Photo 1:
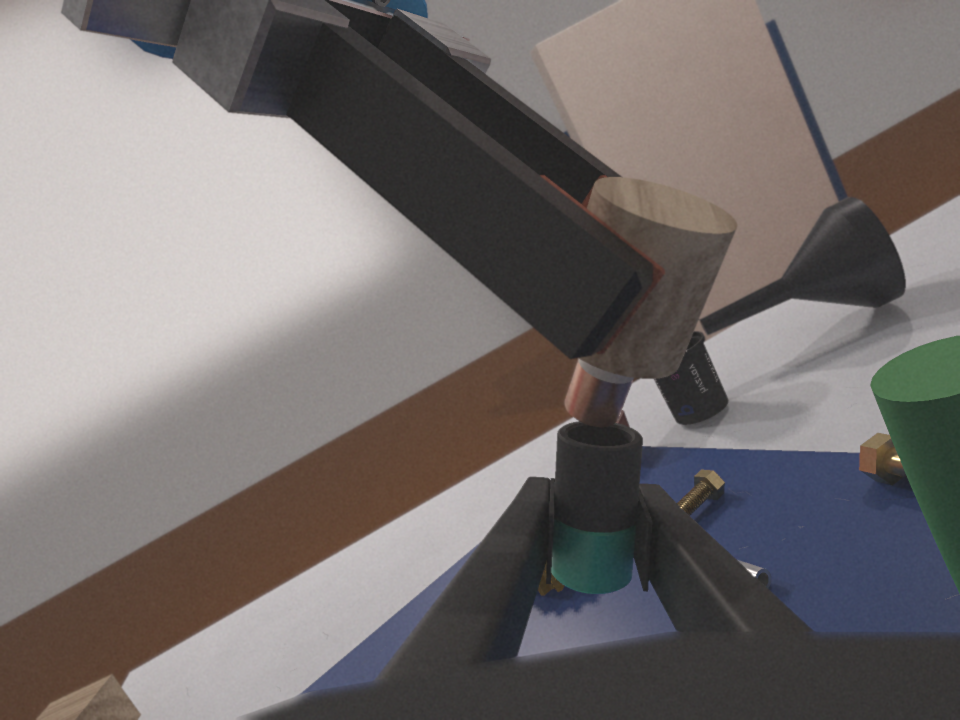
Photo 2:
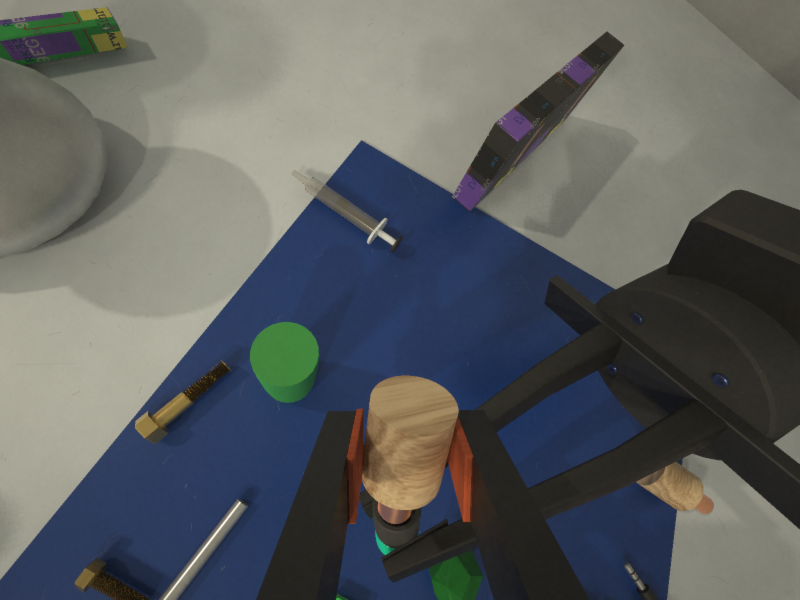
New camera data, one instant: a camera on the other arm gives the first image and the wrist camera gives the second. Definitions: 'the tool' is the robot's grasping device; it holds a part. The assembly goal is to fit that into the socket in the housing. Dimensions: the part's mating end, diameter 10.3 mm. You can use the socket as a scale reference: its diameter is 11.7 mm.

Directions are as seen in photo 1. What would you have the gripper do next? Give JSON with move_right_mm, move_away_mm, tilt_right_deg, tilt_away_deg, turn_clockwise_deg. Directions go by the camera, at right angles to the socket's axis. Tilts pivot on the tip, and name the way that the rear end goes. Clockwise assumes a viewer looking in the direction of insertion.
{"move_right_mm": 1.9, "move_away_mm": -1.6, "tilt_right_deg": -14, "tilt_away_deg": 14, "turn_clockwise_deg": 0}
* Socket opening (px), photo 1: (599, 433)
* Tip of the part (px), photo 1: (590, 411)
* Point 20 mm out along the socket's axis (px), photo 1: (606, 325)
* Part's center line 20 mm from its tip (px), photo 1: (625, 315)
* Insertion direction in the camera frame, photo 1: [-0.02, 0.97, 0.25]
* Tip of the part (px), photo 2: (394, 508)
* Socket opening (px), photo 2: (397, 504)
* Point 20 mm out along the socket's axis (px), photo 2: (397, 477)
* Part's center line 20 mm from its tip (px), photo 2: (403, 459)
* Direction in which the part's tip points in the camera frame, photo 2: [-0.14, 0.91, 0.39]
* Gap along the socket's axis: 3.6 mm
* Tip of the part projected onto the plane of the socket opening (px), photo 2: (394, 512)
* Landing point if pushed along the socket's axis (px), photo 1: (589, 429)
